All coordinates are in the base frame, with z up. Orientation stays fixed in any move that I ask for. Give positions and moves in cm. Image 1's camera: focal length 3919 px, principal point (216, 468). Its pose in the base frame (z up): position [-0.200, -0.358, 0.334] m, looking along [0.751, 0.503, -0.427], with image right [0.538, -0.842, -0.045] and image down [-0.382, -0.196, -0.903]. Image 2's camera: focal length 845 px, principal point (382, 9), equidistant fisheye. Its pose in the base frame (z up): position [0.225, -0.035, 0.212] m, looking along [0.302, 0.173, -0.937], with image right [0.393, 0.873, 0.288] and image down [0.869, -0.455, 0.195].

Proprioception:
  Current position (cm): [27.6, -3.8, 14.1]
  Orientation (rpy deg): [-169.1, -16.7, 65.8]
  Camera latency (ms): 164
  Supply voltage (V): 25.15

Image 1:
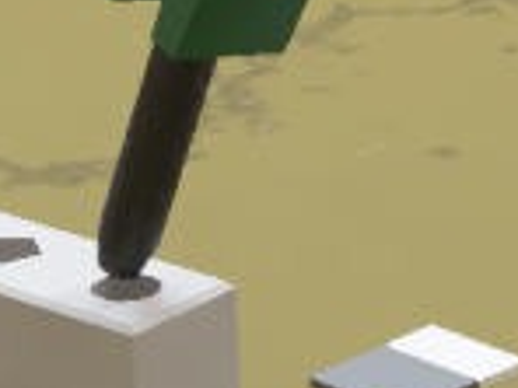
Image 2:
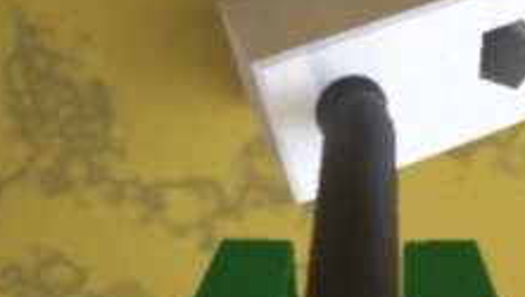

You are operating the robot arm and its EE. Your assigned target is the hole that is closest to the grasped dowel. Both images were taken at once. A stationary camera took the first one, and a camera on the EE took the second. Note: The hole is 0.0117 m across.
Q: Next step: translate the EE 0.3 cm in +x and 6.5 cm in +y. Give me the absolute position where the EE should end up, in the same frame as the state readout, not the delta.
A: [27.9, 2.7, 14.1]
